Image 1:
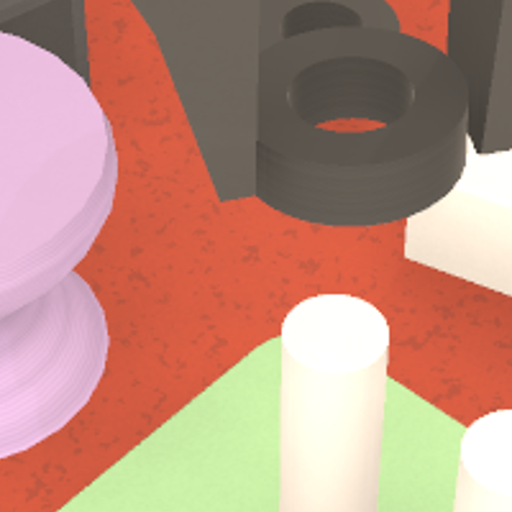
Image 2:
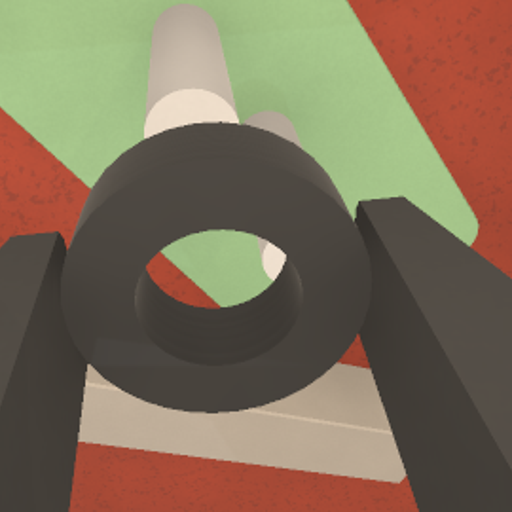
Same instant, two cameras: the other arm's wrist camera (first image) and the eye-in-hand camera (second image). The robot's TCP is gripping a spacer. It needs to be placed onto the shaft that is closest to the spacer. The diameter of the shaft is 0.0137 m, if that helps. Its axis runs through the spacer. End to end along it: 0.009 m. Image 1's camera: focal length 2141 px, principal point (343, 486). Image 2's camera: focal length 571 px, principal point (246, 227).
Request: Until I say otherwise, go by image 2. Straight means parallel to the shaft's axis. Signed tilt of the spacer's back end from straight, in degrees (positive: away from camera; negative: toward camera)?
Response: -6°

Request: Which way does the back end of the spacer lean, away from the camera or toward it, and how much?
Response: Toward the camera, 6 degrees.

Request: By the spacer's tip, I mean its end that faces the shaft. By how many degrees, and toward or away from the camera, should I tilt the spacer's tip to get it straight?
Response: 6 degrees, toward the camera.

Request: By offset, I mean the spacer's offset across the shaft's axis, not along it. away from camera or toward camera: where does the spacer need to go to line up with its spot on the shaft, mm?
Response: away from camera, 1.3 mm

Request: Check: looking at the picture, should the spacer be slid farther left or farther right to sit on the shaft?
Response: Farther left
